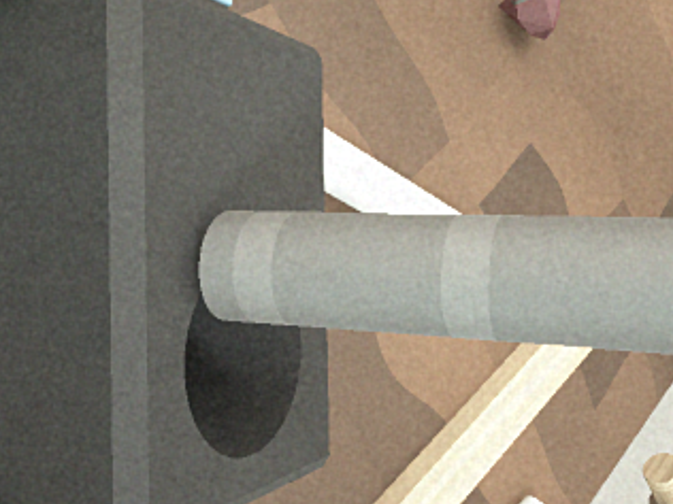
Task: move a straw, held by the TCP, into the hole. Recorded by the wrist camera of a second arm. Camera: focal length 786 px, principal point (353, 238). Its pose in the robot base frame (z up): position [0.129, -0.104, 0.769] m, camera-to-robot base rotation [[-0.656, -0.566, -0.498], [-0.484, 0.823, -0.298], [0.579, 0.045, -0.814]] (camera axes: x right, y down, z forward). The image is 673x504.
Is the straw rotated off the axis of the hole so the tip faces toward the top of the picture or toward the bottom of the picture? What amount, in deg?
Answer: 3 degrees up

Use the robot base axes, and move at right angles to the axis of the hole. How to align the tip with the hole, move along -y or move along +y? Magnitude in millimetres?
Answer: 3.3 mm +y

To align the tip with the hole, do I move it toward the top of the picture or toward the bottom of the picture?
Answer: Down

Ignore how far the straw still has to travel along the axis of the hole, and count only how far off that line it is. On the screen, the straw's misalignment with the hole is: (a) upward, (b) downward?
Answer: (a) upward

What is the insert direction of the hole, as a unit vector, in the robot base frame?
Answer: [0.34, 0.31, -0.89]

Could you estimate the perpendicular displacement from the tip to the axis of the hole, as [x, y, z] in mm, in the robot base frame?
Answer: [-5.9, 3.3, -1.1]

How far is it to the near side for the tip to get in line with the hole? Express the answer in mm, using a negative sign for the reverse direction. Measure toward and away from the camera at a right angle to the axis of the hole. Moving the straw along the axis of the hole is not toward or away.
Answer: -3.8

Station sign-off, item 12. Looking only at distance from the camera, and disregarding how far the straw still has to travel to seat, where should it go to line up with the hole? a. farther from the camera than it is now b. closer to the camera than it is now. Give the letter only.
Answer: a

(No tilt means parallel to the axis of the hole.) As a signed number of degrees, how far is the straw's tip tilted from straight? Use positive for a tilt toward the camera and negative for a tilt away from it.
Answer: +6°

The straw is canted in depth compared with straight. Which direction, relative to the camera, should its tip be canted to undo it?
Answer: Away from the camera
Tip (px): (229, 265)
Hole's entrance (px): (249, 355)
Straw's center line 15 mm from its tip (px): (469, 276)
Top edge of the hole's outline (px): (252, 256)
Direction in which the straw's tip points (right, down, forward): [-0.93, -0.03, 0.37]
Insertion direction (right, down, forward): [-0.89, 0.03, 0.46]
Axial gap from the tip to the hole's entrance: 1.0 mm
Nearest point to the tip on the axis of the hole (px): (262, 356)
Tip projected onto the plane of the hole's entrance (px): (216, 265)
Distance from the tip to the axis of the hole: 6.8 mm
